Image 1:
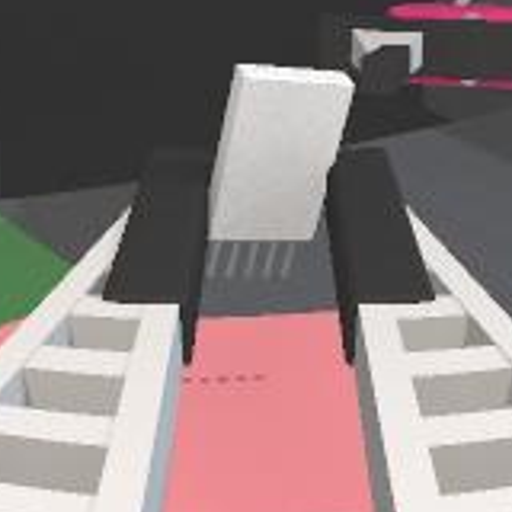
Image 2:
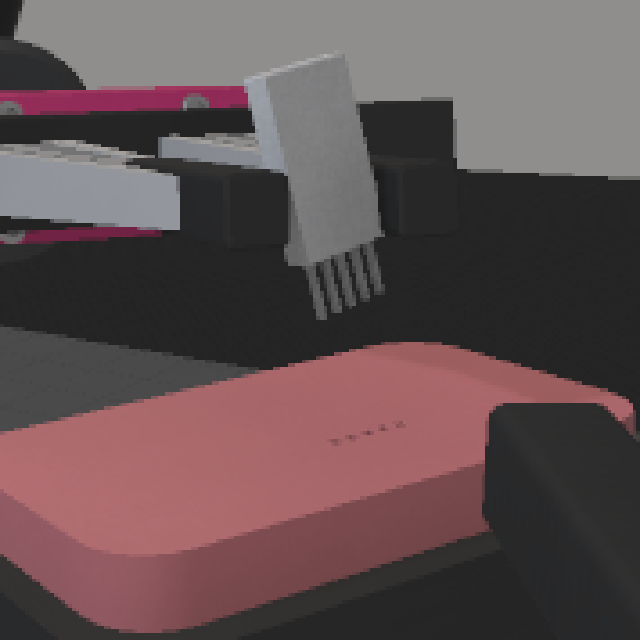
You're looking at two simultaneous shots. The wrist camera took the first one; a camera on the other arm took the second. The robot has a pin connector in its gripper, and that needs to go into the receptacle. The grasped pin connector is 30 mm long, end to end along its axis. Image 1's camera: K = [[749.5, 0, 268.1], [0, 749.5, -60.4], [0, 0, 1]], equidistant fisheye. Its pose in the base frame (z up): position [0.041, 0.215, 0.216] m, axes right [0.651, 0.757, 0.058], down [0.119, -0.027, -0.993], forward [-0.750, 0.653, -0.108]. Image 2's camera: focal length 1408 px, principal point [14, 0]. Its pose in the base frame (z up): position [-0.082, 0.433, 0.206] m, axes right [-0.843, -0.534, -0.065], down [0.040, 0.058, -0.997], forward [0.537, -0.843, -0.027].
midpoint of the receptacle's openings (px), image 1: [222, 378]
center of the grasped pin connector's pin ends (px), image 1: [247, 274]
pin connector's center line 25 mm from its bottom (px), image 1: [288, 108]
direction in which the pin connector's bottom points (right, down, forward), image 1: [-0.20, 0.96, 0.19]
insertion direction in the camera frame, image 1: [-0.06, 0.99, 0.11]
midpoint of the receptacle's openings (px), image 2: [368, 432]
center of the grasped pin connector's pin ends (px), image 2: [351, 305]
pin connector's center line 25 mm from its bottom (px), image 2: [303, 102]
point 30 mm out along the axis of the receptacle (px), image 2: [354, 188]
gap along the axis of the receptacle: 16.5 mm
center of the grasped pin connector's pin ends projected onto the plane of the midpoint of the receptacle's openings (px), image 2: [359, 441]
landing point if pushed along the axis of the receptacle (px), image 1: [241, 369]

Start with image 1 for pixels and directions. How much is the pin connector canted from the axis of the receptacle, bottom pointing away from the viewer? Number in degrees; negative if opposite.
5

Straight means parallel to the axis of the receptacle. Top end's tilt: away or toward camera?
toward

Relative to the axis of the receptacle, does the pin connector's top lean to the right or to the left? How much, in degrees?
right, 8°

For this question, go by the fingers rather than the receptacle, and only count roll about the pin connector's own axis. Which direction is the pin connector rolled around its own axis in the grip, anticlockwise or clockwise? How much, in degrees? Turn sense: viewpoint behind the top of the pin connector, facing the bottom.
anticlockwise, 17°

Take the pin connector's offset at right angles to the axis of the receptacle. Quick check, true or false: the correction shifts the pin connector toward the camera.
True

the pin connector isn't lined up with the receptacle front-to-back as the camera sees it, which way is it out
back, away from the camera

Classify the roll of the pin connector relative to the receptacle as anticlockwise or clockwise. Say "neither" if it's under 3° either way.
anticlockwise
